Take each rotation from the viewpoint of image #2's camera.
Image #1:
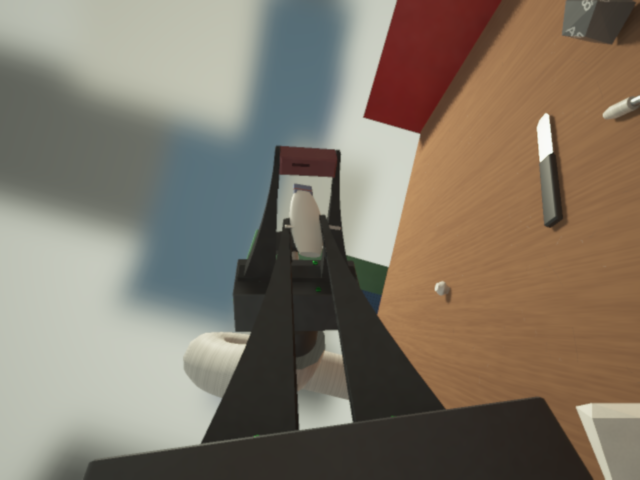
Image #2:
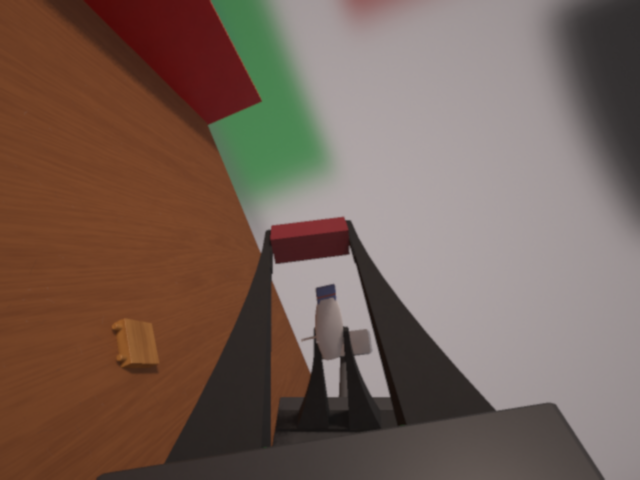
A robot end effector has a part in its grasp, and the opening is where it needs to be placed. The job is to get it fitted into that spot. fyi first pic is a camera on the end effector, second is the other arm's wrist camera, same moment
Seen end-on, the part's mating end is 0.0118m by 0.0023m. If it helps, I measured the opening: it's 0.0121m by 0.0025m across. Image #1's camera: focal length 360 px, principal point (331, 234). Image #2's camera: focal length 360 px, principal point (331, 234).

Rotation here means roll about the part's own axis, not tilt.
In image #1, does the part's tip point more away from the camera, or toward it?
away
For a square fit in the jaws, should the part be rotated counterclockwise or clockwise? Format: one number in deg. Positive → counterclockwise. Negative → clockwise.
-16.5
